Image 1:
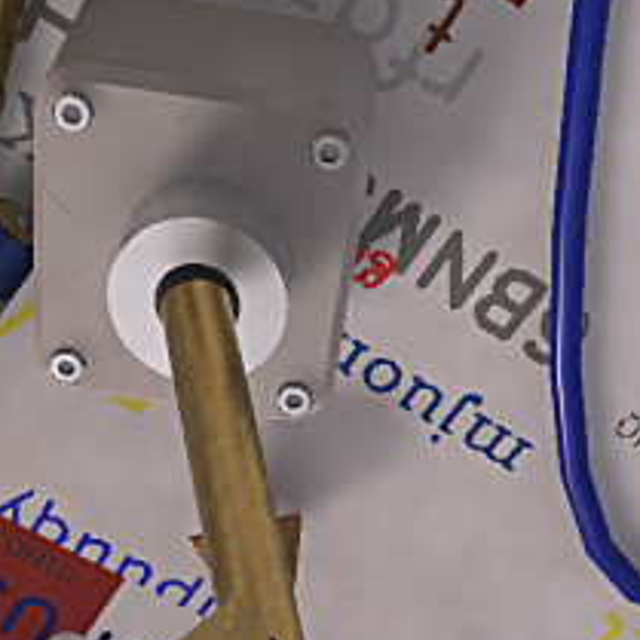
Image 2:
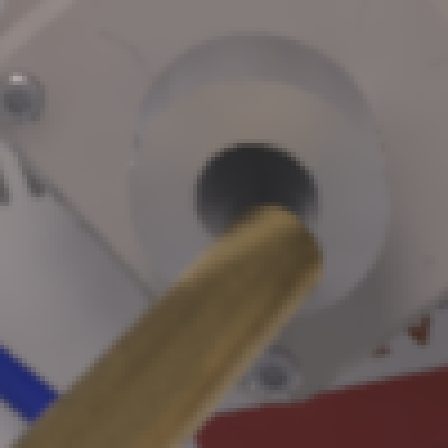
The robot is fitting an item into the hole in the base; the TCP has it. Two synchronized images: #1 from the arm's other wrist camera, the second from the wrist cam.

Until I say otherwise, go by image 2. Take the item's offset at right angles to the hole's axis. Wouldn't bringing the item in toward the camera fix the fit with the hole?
Yes
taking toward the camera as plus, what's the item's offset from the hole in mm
-2 mm
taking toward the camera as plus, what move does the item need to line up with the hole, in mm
+2 mm
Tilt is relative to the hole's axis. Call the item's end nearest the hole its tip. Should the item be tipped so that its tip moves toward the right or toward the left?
Its tip should move toward the left.
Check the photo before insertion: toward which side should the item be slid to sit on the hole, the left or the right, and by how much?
The left, 2 mm
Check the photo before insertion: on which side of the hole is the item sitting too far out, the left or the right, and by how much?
The right, 2 mm
